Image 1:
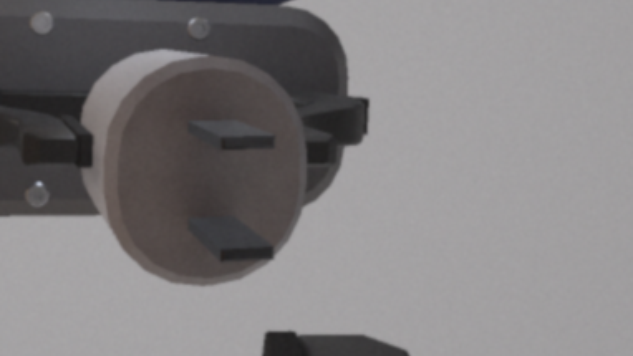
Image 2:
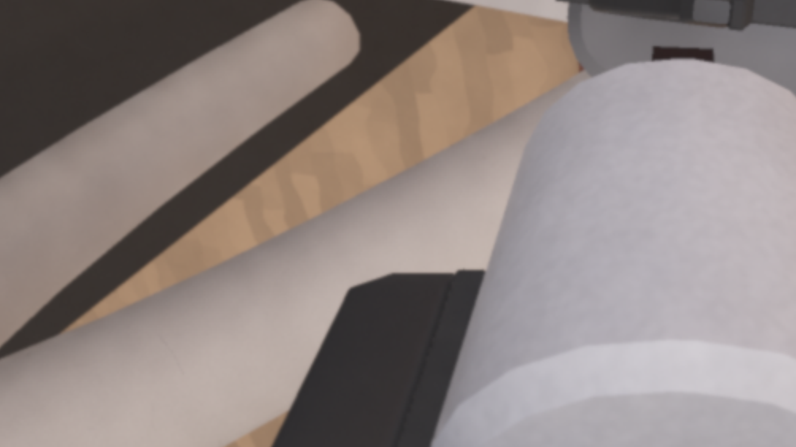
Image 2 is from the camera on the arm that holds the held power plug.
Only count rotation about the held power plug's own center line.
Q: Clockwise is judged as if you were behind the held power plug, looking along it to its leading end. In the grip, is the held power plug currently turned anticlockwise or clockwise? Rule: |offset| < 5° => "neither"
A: neither

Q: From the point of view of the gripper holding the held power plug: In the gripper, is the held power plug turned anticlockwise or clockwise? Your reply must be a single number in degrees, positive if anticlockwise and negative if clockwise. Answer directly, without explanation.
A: -2

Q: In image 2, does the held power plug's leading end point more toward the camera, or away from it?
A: Away

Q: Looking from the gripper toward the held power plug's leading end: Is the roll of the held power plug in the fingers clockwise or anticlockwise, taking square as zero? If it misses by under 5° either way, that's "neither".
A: neither

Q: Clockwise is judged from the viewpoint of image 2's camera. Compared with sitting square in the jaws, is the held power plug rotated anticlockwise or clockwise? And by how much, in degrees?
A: Clockwise, 2°
